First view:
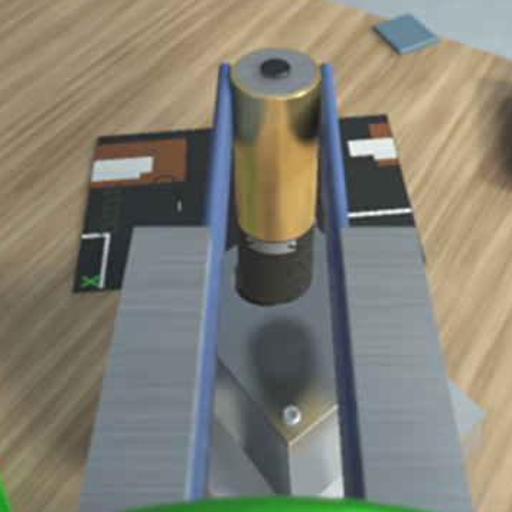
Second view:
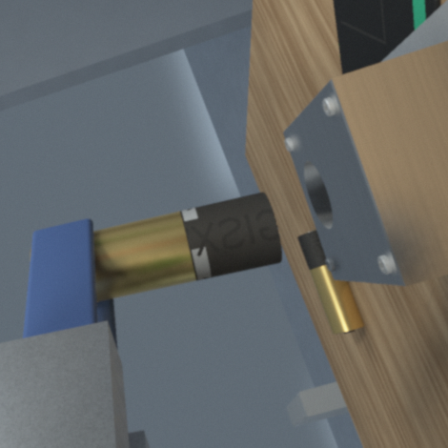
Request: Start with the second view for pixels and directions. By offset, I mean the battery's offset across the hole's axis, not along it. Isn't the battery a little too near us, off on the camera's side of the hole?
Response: Yes
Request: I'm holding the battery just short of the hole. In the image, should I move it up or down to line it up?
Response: up
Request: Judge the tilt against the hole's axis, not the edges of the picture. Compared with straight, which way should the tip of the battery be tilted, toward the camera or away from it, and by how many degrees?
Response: Away from the camera, 1.5°
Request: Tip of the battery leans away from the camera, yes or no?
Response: No
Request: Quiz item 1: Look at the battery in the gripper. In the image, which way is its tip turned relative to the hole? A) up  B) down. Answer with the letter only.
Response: B
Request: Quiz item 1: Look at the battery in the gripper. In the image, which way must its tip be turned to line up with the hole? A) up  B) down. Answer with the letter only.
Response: A
